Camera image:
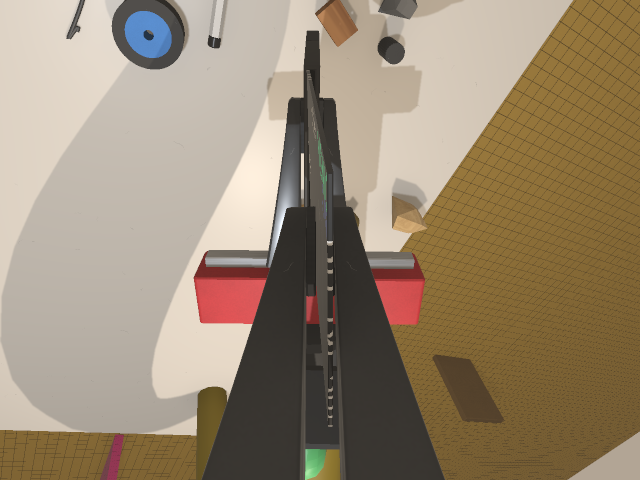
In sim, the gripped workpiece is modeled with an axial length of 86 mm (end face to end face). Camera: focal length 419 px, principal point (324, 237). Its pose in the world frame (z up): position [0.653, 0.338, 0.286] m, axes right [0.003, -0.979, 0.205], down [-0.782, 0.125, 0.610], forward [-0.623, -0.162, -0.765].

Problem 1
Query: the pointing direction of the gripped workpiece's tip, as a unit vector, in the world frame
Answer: [-0.14, -0.14, -0.98]
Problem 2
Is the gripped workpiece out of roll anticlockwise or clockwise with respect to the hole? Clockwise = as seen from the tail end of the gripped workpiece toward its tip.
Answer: Anticlockwise
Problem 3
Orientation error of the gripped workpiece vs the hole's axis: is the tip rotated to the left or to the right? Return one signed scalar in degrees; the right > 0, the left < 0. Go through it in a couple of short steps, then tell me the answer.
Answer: Tip at (310, 153)
50 mm back along its center line: (318, 222)
If it were straight, that would be at (308, 242)
The difference has a component of 9.7 px to the right
At about 4.09 px/mm, that's 9.7 / 4.09 = 2.4 mm
Its tail end leans asin(2.4 / 50) = 3° that way, so its tip points to the left
Answer: -3
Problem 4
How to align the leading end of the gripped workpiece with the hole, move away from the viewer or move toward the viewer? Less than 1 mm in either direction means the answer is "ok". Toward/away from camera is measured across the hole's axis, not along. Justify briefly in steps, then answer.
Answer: Tip at (310, 153), hole at (311, 147)
Gap along the axis ≈ 11.8 mm
Pushed straight in, it lands at (310, 139)
Its miss has a component of 8.1 px toward the viewer
Scale that way ≈ 2.53 px/mm
Offset = 8.1 / 2.53 = 3.2 mm
Answer: Away
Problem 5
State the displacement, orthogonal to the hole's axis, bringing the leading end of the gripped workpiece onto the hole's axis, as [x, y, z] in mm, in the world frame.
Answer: [-3.2, -0.2, 0.1]
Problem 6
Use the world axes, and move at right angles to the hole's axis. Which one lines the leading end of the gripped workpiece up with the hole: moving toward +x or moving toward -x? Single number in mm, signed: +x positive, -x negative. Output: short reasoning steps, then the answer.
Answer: Move to the right ≈ 0.3 mm, along [-0.04, -0.98, 0.19]
Move away from the viewer ≈ 3.2 mm, along [-1.00, 0.04, 0.02]
x: 0.3 × -0.04 + 3.2 × -1.0 = -3.2 mm
Answer: -3.2
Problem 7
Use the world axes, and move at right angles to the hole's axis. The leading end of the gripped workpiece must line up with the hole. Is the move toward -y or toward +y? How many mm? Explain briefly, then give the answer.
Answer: Move to the right ≈ 0.3 mm, along [-0.04, -0.98, 0.19]
Move away from the viewer ≈ 3.2 mm, along [-1.00, 0.04, 0.02]
y: 0.3 × -0.98 + 3.2 × 0.04 = -0.2 mm
Answer: -y, 0.2 mm
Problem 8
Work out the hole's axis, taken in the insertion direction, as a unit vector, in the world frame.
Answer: [-0.03, -0.19, -0.98]
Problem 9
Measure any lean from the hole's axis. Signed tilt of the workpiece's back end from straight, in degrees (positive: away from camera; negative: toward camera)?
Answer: -7°
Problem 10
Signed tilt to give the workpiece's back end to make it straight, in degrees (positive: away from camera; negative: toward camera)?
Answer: +7°
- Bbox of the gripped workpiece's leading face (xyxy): [306, 75, 313, 219]
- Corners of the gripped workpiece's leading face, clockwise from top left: (306, 75), (309, 75), (313, 219), (310, 219)
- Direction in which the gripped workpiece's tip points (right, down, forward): [-0.07, -0.50, 0.86]
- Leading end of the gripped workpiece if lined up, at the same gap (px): (310, 162)
